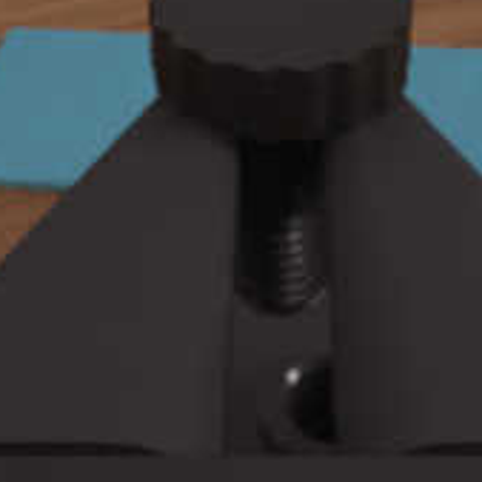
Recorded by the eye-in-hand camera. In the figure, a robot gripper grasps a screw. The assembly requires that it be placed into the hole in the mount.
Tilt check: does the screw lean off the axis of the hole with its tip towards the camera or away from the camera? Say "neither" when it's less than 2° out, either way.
neither
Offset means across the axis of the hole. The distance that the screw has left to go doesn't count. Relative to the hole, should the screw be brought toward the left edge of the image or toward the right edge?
It should be brought toward the right edge.
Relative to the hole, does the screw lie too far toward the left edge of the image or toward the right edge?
It lies too far toward the left edge.
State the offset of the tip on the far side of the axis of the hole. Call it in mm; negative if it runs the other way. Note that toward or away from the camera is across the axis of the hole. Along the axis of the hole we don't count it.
2
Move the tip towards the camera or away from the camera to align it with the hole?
towards
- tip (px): (280, 283)
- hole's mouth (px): (336, 396)
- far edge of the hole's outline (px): (334, 357)
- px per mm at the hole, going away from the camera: 7.7
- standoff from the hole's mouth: 14 mm
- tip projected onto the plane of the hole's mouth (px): (285, 383)
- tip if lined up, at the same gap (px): (334, 295)
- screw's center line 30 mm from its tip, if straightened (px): (269, 37)
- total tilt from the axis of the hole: 2.2°
